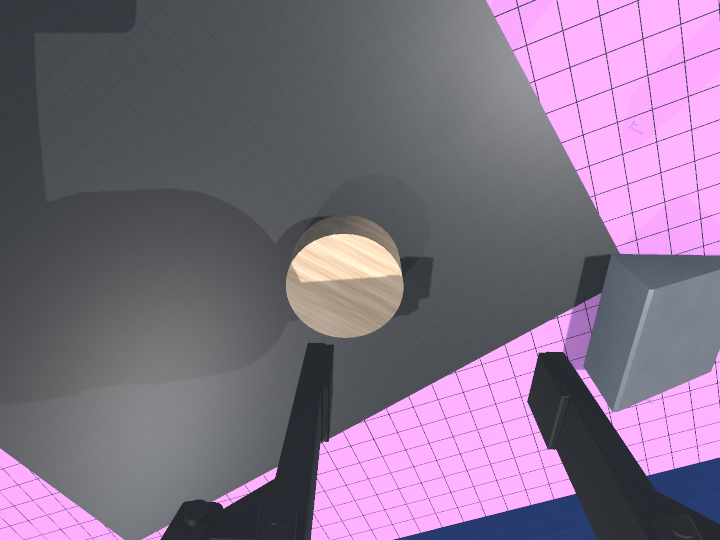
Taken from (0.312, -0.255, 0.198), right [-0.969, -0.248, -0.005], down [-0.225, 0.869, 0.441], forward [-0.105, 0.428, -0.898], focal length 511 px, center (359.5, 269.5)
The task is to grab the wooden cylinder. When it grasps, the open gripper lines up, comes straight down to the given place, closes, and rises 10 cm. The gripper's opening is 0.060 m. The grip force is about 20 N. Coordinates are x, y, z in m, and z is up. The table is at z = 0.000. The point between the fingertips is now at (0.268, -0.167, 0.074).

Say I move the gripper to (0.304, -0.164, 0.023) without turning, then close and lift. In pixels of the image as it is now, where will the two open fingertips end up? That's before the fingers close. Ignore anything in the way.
(246, 277) and (402, 283)

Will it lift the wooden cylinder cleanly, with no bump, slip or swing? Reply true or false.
false
